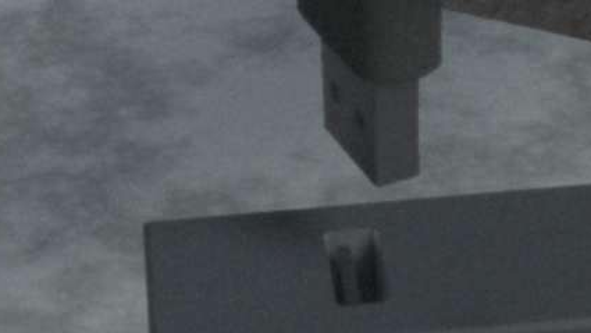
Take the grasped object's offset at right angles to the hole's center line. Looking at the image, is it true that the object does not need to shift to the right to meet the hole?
Yes
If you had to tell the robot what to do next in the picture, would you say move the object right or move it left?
I'd say move it left.
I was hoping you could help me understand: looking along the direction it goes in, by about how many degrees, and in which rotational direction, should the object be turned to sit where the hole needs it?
18° clockwise
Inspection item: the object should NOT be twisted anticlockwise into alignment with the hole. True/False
True
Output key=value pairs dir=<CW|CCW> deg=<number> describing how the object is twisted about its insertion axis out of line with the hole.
dir=CCW deg=18
